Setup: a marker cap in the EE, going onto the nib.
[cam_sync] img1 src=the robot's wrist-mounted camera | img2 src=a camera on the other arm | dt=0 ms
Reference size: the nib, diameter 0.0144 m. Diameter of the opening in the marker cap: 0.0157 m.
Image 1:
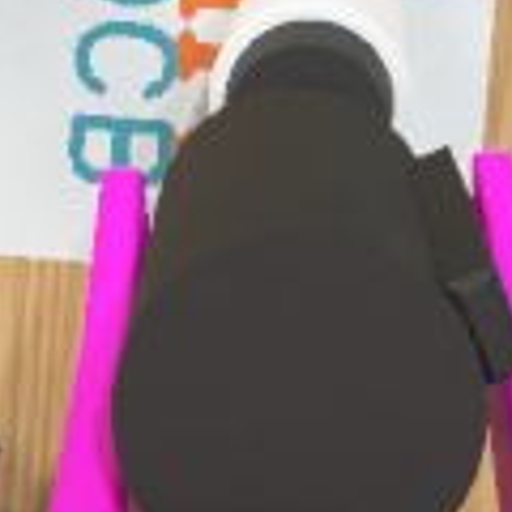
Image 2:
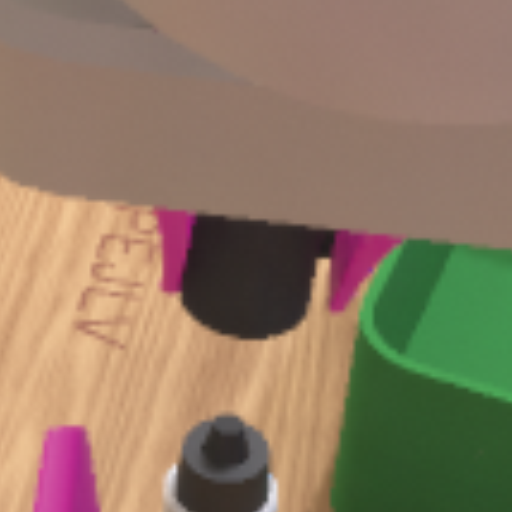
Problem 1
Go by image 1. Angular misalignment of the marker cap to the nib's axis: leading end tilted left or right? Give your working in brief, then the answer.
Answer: Leading end at [294, 222]
30 mm back along its center line: [298, 373]
If it were straight, that would be at [274, 376]
The difference has a component of 23.9 px right
At about 19.47 px/mm, that's 23.9 / 19.47 = 1.2 mm
Its tail end leans asin(1.2 / 30) = 2° that way, so its leading end points left
Answer: left
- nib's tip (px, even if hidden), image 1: [304, 138]
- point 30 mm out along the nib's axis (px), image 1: [290, 245]
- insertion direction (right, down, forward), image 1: [0.05, -0.11, 0.99]
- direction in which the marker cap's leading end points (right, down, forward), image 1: [0.01, -0.10, 0.99]
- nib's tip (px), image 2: [228, 423]
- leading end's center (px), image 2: [243, 296]
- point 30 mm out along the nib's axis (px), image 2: [246, 266]
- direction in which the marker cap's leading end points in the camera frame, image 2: [-0.14, 0.79, 0.60]
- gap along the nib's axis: 24.7 mm
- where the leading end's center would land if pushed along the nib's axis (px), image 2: [229, 423]
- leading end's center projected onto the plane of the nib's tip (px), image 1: [306, 138]
